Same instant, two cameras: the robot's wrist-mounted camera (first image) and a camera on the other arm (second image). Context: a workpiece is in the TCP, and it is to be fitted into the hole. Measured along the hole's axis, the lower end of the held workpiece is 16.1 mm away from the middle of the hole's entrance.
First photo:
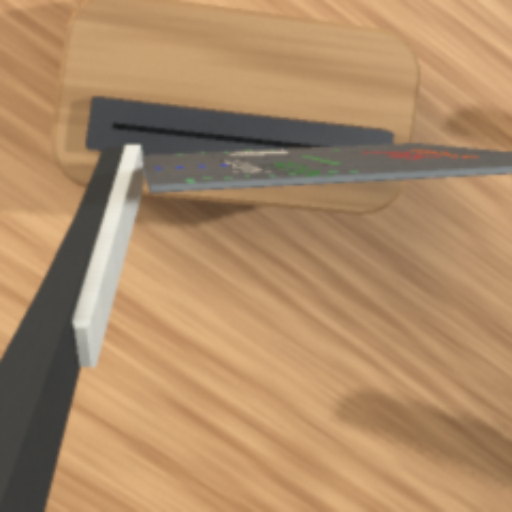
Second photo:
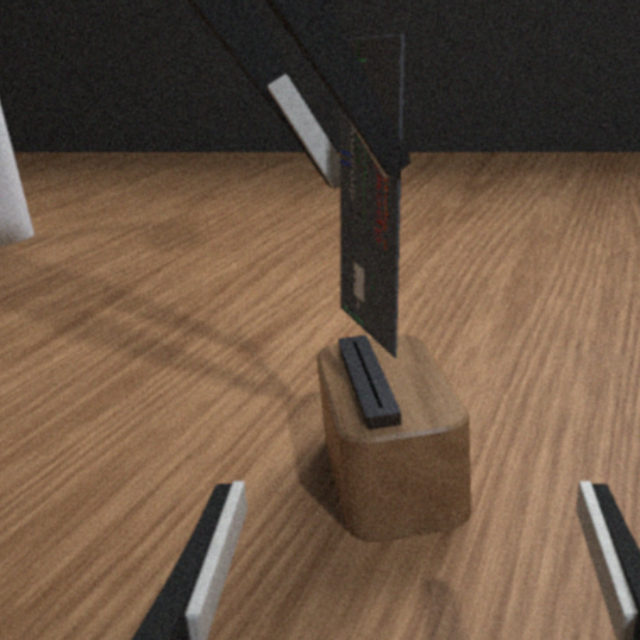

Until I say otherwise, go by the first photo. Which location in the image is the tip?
(281, 151)
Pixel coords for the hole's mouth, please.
(245, 140)
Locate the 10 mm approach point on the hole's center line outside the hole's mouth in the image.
(253, 146)
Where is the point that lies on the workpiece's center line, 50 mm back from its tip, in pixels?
(330, 162)
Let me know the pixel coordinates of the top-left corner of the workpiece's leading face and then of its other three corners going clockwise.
(146, 155), (409, 143), (409, 147), (146, 160)
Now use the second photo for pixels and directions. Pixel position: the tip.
(366, 331)
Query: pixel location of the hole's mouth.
(366, 371)
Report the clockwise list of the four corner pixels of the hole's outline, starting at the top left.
(352, 342), (356, 342), (382, 406), (378, 406)
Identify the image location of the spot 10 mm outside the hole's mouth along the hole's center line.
(364, 343)
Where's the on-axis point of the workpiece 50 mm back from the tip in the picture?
(367, 169)
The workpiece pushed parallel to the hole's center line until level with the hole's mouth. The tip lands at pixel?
(369, 376)
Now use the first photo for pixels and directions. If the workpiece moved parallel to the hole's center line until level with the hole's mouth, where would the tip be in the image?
(266, 141)
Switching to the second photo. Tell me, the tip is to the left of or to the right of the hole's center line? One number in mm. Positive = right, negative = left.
0.9
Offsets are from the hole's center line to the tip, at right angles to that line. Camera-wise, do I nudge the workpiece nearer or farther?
farther
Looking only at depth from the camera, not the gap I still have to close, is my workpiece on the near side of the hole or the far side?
It's on the near side.
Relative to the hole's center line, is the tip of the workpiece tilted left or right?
Left
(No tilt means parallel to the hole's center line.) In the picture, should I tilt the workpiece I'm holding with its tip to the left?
No
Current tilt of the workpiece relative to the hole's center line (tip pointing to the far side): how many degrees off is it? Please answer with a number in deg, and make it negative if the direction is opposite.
-4
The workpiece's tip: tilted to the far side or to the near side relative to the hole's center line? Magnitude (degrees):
Near side, 4 deg
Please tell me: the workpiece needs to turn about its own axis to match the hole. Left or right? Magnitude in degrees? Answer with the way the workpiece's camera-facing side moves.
Left, 9 deg
